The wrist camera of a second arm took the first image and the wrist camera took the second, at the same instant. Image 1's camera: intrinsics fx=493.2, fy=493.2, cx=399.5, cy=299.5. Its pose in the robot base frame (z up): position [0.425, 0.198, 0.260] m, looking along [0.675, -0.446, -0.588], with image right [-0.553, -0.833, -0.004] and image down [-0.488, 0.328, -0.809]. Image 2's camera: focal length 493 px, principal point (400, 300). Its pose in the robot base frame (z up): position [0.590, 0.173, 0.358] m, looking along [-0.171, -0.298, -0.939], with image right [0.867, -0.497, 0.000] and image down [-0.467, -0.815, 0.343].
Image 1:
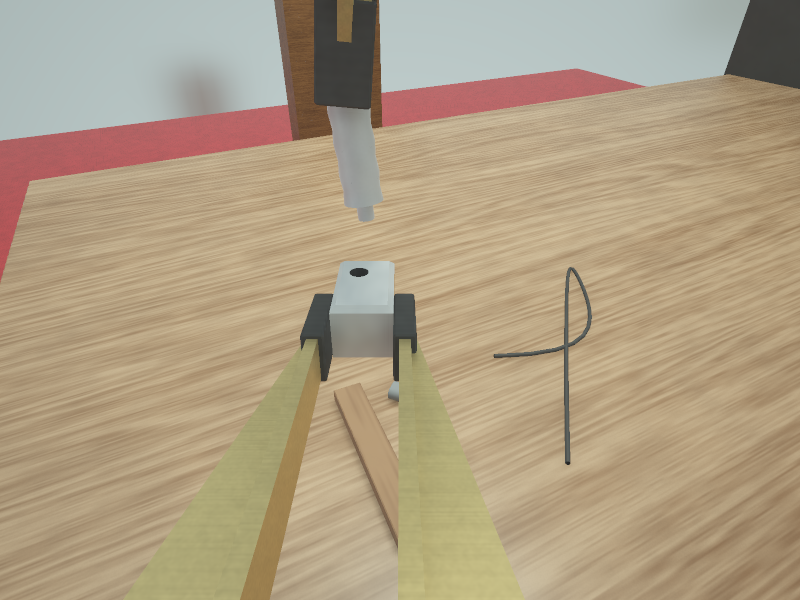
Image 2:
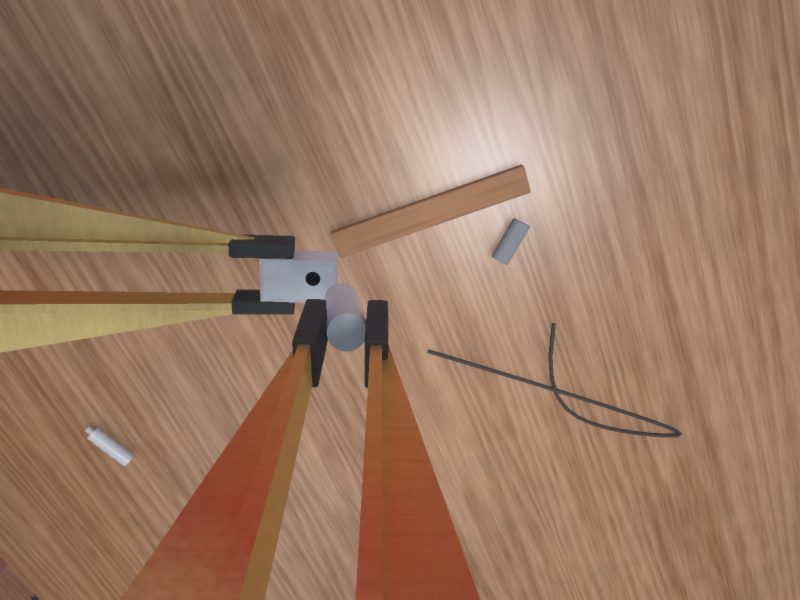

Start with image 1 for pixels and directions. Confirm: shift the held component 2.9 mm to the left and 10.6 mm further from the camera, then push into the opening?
No. That move goes the wrong way. Swing the held component's rear end 7° to the right and 4° nearer to the camera, pivoting on its tip. Shift the held component 2.9 mm to the left and 10.6 mm nearer to the camera. Then slide it straight in.
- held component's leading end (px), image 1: (366, 219)
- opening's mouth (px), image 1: (359, 272)
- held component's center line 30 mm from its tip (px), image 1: (349, 113)
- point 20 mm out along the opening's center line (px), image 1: (355, 207)
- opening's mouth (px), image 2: (312, 278)
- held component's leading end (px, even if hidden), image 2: (340, 296)
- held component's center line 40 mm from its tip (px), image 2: (346, 328)
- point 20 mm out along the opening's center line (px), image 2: (307, 297)
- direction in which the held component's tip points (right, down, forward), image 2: [-0.15, -0.23, 0.96]
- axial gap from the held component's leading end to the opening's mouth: 12.3 mm
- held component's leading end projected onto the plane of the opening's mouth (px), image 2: (341, 285)
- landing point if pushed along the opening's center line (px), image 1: (368, 255)
